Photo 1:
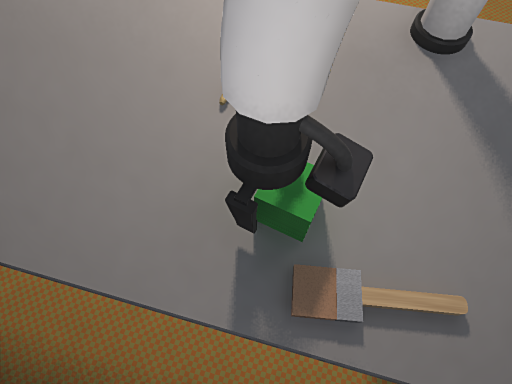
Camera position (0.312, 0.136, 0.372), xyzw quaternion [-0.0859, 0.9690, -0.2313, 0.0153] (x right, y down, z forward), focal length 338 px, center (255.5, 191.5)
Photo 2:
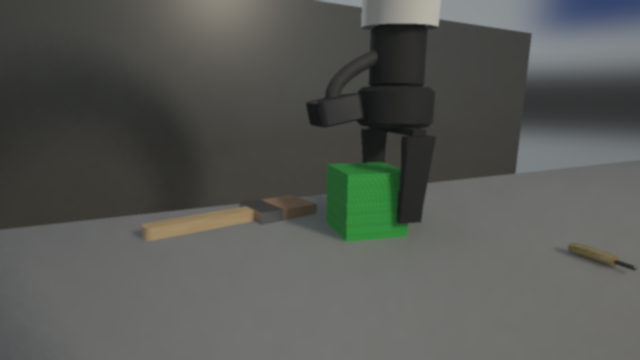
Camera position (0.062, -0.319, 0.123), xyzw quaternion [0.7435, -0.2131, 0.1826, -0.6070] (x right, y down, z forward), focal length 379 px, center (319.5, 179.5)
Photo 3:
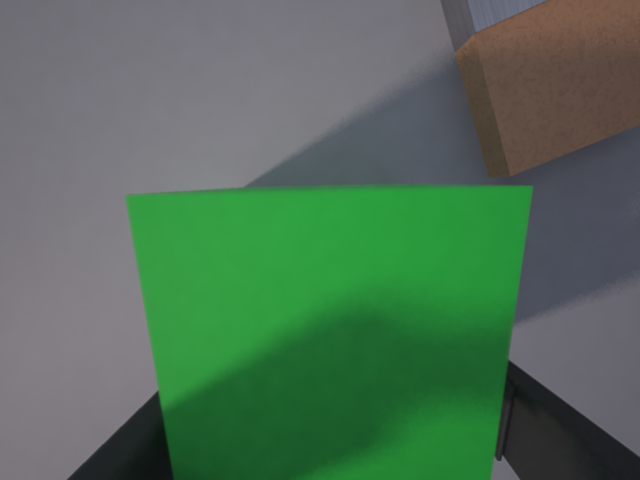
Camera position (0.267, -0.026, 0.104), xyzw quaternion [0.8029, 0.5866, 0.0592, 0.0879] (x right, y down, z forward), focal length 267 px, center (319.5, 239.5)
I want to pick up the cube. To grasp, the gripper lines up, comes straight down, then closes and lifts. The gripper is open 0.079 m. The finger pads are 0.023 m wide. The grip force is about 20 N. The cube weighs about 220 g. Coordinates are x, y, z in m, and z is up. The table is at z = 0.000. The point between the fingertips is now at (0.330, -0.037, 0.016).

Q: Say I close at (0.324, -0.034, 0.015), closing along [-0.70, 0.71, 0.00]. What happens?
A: A finger hits the cube on the way in.
